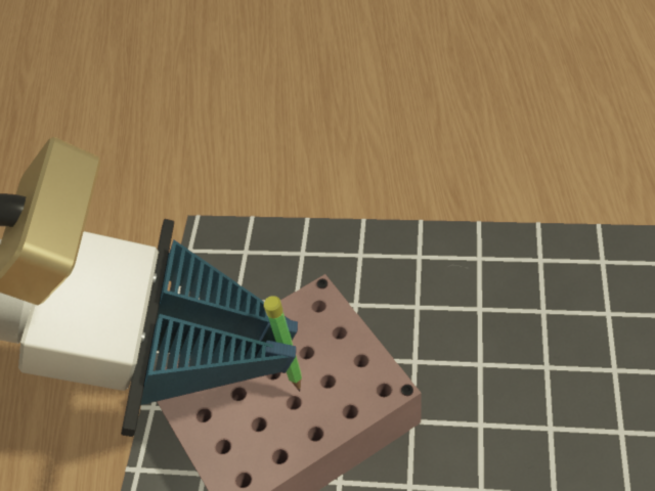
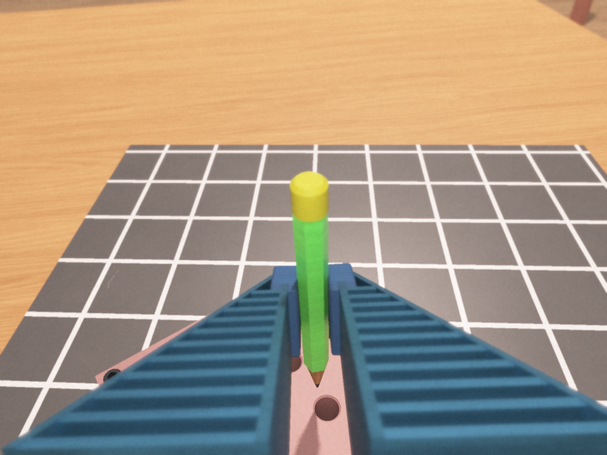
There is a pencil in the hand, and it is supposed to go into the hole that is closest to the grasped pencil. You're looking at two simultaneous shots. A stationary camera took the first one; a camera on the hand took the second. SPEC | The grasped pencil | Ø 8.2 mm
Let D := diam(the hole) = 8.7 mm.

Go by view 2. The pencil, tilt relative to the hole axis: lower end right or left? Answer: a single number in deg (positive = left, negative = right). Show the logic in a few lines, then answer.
Lower end at [317, 386]
50 mm back along its center line: [313, 298]
If it were straight, that would be at [316, 294]
The difference has a component of 2.7 px left
At about 3.66 px/mm, that's 2.7 / 3.66 = 0.7 mm
Its back end leans asin(0.7 / 50) = 1° that way, so its lower end points right
Answer: -1
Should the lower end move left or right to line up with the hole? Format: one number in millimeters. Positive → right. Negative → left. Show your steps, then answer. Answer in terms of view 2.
Lower end at [317, 386], hole at [326, 408]
Gap along the axis ≈ 7.7 mm
Pushed straight in, it lands at [317, 397]
Its miss has a component of 9.5 px left
Scale that way ≈ 2.81 px/mm
Offset = 9.5 / 2.81 = 3.4 mm
Answer: 3.4
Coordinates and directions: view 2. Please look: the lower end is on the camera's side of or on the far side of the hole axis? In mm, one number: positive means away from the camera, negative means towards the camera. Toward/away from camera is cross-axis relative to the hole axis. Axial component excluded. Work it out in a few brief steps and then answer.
View 2: lower end at [317, 386], hole at [326, 408]
View 1: lower end at [299, 391], hole at [293, 402]
Let g be the gap along the axis, d the offset away from view 2's camera, and s the offset to the right in view 2
s ≈ -3.4 mm
In view 2 it looks 6.8 mm out along the axis: 0.44 g + 0.9 d + 0.02 s = 6.8
In view 1 it looks 5.1 mm out along the axis: 0.45 g - 0.31 d - 0.84 s = 5.1
Solving: g = 7.7 mm, d = 3.9 mm
Answer: 3.9
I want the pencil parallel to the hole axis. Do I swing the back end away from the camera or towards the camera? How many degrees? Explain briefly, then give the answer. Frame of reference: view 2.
If it were straight, the pencil would be seen about 29° from end-on
It's seen about 27° from end-on
Its back end leans 29 - 27 = 2° towards the camera, so its lower end points away from the camera
Answer: Away, 2 degrees
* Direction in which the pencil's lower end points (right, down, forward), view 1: [0.12, 0.60, 0.79]
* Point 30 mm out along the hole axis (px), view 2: [327, 361]
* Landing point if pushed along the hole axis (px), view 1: [301, 397]
